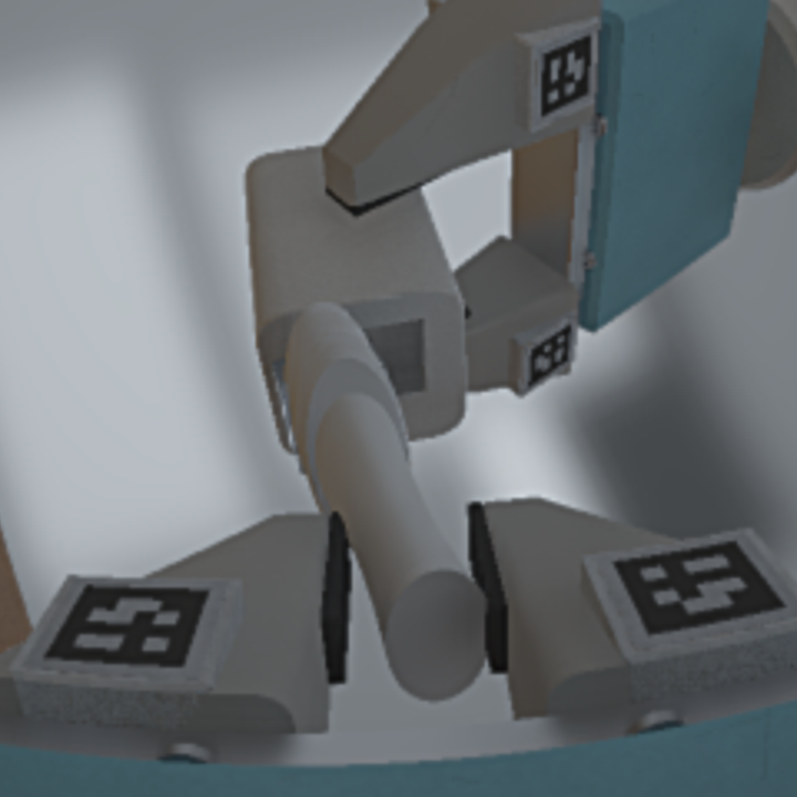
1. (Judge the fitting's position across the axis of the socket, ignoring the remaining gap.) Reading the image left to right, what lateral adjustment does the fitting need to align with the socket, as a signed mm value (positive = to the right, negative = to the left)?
+7.6 mm

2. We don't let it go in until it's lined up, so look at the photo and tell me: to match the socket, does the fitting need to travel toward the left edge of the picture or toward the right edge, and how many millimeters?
Toward the right edge, 7.6 mm

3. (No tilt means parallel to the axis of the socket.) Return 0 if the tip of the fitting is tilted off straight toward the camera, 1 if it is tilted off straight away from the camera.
1

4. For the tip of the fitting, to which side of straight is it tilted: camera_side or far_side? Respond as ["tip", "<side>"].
["tip", "far_side"]

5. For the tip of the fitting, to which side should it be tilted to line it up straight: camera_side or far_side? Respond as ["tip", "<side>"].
["tip", "camera_side"]

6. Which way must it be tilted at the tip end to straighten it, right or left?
right

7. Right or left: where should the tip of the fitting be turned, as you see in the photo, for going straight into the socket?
right

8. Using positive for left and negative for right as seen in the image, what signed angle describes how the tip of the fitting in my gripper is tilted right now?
8°
